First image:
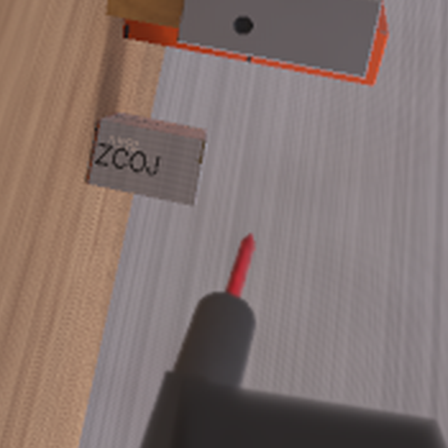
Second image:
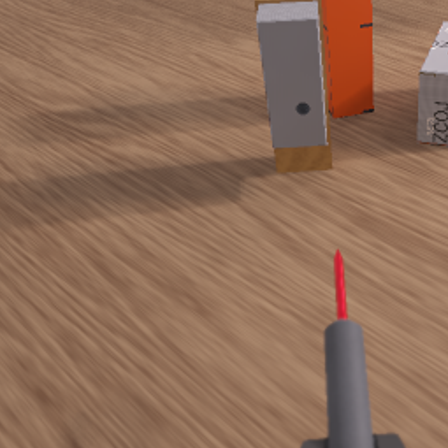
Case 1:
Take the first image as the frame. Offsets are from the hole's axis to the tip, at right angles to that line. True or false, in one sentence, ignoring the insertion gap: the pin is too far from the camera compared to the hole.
True, it is too far from the camera.
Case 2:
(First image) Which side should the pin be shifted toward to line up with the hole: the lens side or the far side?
the lens side
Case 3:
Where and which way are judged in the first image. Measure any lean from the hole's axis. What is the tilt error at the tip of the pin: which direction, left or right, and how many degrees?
Right, 7°
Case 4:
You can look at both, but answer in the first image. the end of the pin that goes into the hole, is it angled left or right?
right
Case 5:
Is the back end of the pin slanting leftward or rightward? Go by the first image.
It slants leftward.
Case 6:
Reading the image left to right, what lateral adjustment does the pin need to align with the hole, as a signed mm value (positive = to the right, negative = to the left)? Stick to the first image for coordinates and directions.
-4.2 mm
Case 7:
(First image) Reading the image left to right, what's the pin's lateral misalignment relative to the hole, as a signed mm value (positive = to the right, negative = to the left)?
+4.2 mm
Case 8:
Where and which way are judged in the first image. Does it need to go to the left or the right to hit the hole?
left
